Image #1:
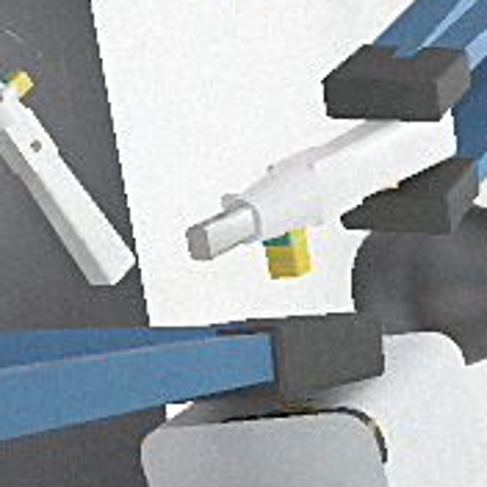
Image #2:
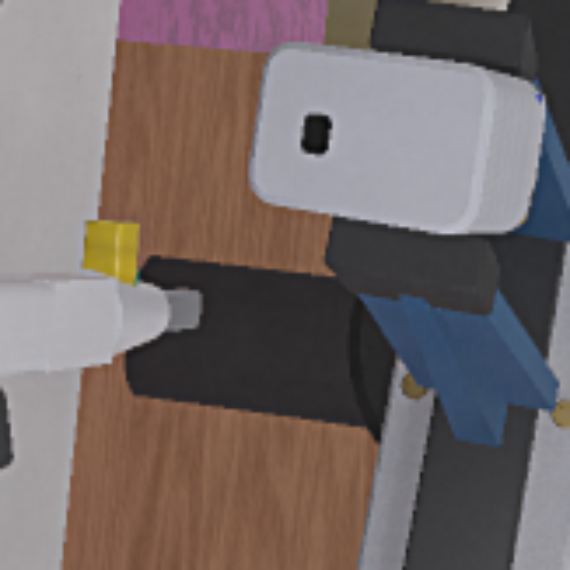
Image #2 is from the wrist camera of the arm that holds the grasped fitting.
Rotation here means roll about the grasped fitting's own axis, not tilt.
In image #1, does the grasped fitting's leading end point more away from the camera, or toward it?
Toward
